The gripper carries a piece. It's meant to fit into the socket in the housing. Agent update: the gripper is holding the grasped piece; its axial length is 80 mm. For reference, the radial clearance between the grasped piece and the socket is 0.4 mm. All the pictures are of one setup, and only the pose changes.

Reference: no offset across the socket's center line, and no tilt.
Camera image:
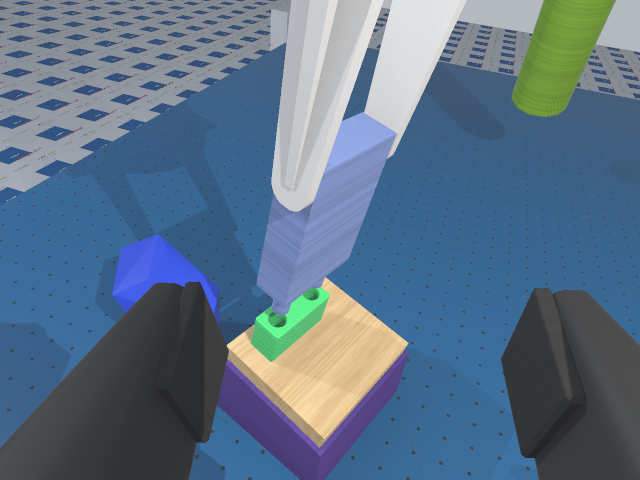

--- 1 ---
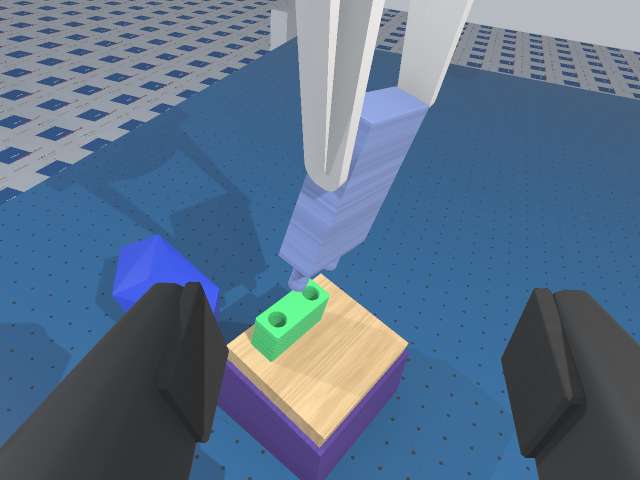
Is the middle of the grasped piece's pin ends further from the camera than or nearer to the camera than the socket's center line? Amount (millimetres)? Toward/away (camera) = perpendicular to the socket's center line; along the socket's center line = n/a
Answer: 4 mm further

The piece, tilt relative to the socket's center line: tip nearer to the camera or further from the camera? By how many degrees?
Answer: 7.0 deg nearer

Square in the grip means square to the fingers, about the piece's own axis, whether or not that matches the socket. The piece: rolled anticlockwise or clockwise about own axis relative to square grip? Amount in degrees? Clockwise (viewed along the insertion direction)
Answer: 0.3 deg clockwise
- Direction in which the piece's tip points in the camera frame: [-0.31, 0.75, 0.58]
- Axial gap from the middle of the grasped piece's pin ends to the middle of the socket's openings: 18 mm

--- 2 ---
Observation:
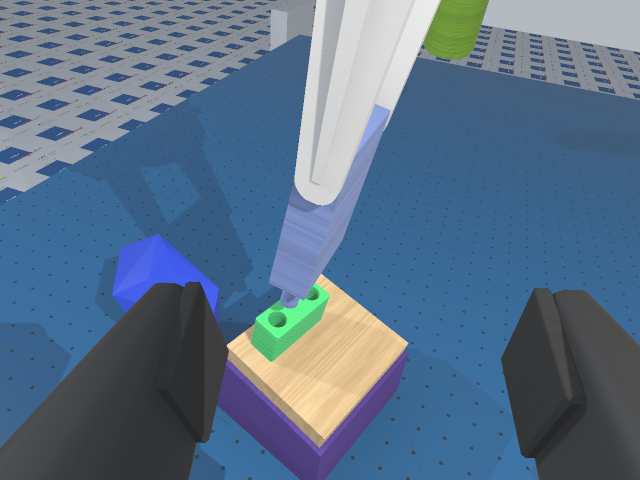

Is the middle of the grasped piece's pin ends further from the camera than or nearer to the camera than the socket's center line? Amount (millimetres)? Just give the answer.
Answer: 3 mm further

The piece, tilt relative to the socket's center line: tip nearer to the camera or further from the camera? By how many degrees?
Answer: 1.8 deg nearer

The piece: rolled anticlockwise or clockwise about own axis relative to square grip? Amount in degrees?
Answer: 0.0 deg
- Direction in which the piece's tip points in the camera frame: [-0.24, 0.71, 0.66]
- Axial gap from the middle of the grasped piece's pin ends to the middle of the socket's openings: 11 mm

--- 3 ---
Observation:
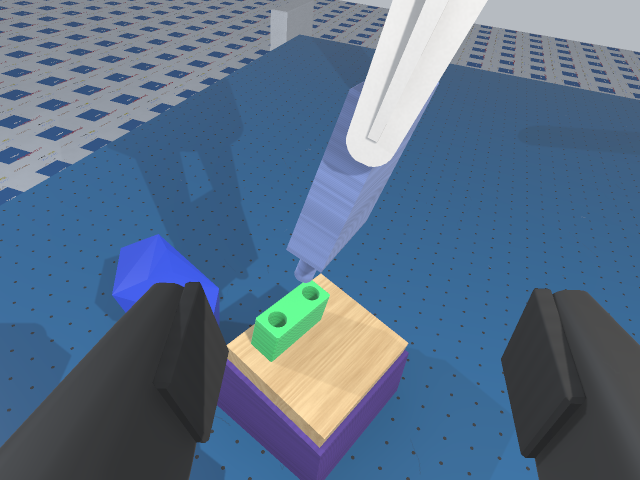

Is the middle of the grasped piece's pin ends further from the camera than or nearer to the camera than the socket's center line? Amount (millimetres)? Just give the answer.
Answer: 4 mm further

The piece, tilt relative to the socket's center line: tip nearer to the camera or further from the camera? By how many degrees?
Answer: 2.8 deg nearer

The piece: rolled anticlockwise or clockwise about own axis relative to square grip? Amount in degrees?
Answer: 9.7 deg clockwise
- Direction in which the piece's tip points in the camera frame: [-0.33, 0.70, 0.64]
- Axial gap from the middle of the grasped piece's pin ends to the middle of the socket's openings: 27 mm

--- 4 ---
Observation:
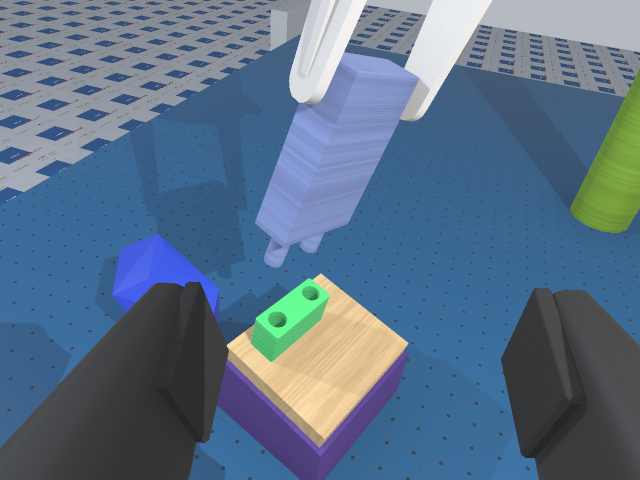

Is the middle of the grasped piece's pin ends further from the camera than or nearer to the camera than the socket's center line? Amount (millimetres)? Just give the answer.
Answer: 3 mm further

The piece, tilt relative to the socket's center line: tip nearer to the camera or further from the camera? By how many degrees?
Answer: 11.6 deg nearer

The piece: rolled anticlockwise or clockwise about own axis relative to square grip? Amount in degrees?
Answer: 15.9 deg anticlockwise
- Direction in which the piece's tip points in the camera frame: [-0.37, 0.78, 0.51]
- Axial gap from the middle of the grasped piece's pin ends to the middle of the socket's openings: 28 mm

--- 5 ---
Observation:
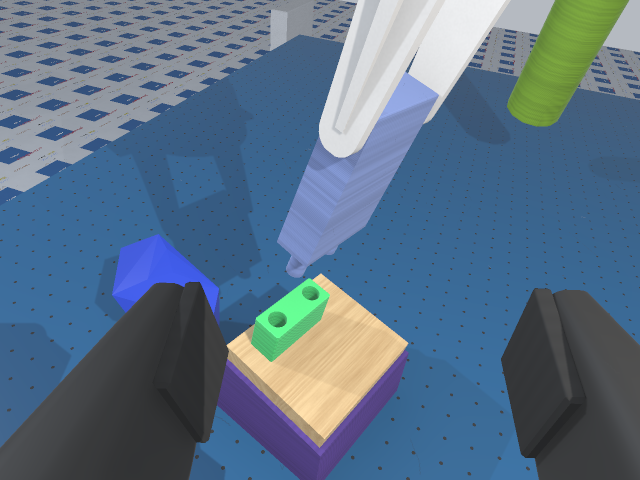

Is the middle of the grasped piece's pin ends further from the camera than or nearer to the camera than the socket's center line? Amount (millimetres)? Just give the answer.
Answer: 8 mm further

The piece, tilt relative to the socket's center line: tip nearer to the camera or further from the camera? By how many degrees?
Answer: 1.6 deg nearer

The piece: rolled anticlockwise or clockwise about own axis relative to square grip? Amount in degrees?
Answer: 1.5 deg anticlockwise
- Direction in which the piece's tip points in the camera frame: [-0.34, 0.68, 0.65]
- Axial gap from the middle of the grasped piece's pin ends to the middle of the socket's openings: 23 mm

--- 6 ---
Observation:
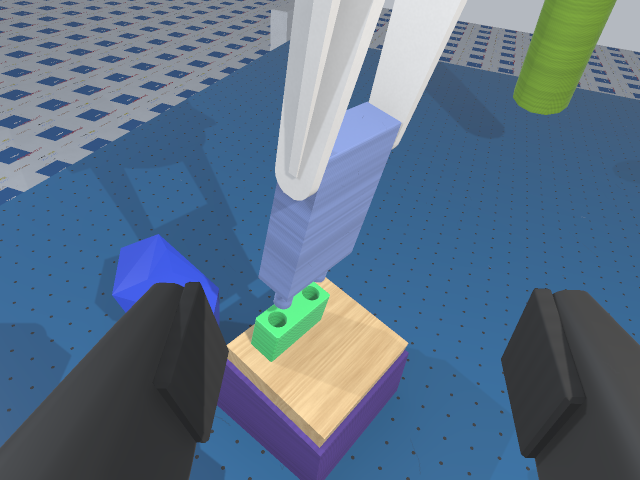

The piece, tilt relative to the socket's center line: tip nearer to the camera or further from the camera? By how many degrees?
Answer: 0.3 deg nearer

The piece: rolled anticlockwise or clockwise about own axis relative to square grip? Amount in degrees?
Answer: 0.0 deg
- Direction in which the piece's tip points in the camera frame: [-0.23, 0.70, 0.68]
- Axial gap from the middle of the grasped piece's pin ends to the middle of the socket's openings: 12 mm

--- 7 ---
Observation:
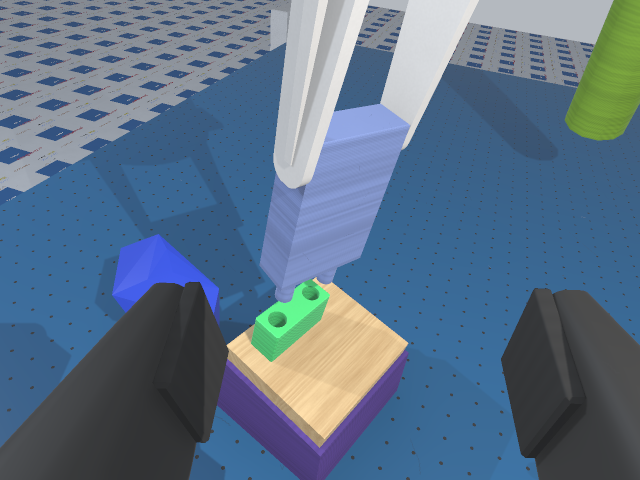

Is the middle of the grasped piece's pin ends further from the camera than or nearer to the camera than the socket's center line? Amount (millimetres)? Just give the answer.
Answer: 2 mm further

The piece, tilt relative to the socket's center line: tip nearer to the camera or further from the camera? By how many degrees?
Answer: 1.9 deg nearer

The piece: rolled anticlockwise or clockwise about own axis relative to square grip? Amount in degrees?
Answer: 3.8 deg clockwise
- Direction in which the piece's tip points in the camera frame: [-0.22, 0.72, 0.66]
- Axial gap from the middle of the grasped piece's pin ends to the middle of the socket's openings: 12 mm
